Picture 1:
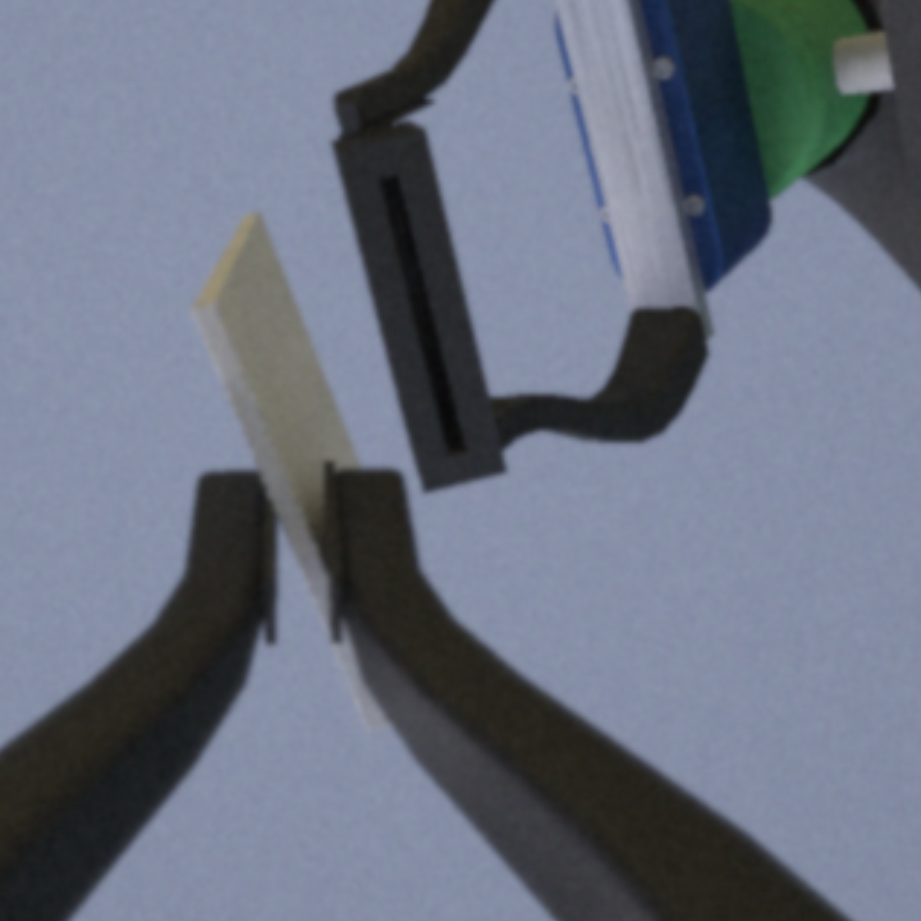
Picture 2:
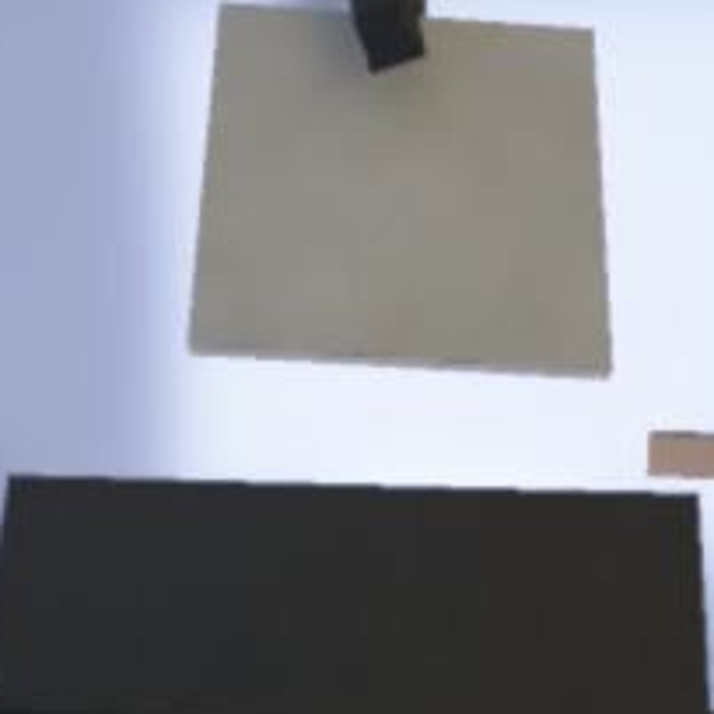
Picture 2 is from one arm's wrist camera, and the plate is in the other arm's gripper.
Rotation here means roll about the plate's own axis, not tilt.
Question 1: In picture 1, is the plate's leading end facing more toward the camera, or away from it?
away
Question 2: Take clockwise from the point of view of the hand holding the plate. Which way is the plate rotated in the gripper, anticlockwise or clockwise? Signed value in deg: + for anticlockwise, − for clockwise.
20.1
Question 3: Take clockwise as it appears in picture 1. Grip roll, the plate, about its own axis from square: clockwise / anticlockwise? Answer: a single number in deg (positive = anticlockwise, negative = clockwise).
20.1
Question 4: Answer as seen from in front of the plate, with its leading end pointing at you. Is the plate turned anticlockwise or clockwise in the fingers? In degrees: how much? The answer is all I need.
20.1 degrees clockwise
